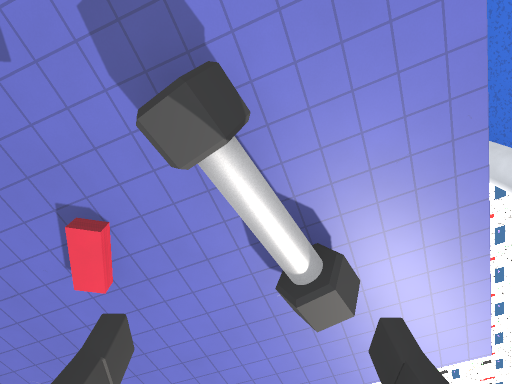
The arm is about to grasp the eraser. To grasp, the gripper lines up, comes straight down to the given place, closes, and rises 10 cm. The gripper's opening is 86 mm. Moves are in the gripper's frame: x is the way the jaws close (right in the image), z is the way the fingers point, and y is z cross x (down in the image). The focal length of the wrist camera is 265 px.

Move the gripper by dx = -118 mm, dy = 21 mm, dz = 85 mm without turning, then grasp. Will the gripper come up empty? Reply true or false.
false

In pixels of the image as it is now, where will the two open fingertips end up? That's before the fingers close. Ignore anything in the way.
(8, 235) and (140, 238)
